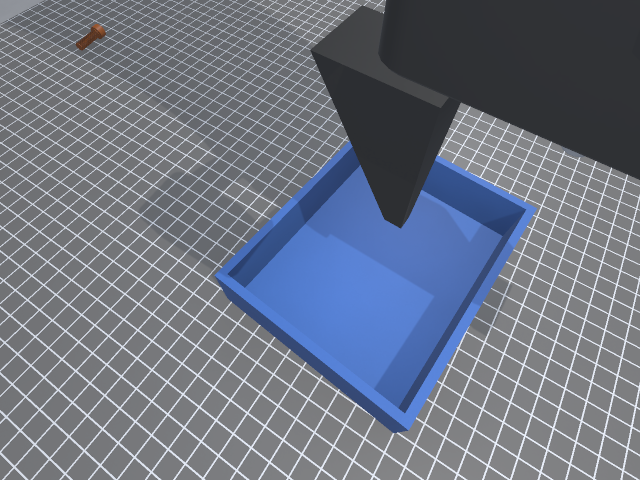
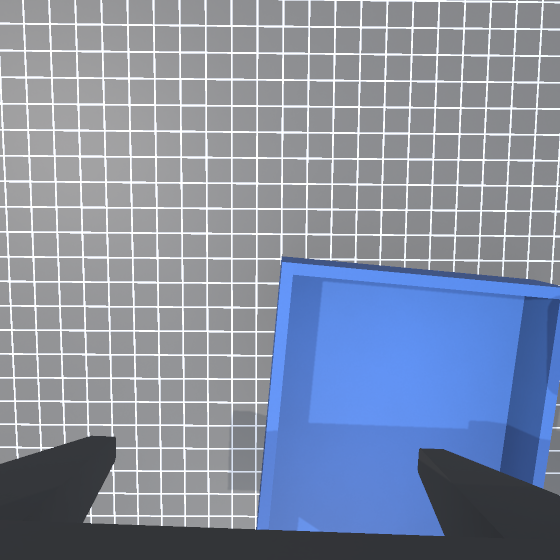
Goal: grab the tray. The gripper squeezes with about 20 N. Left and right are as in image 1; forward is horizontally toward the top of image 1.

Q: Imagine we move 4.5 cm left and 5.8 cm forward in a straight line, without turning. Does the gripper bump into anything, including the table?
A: No
